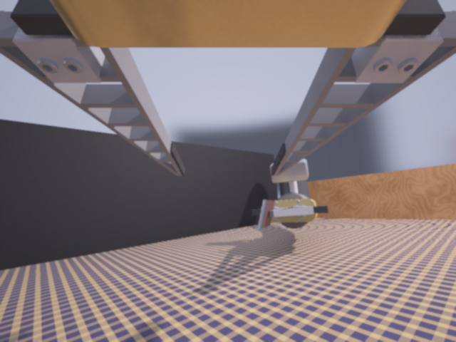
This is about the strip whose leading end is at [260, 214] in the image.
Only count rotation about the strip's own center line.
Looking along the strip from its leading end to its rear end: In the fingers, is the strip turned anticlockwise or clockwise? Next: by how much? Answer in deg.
Clockwise, 16 degrees
